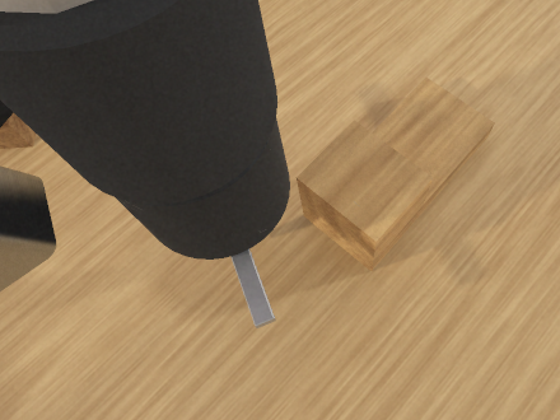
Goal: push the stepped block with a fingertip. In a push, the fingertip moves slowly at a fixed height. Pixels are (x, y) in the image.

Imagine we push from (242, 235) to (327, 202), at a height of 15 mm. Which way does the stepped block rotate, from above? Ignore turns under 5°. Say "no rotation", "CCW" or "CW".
no rotation
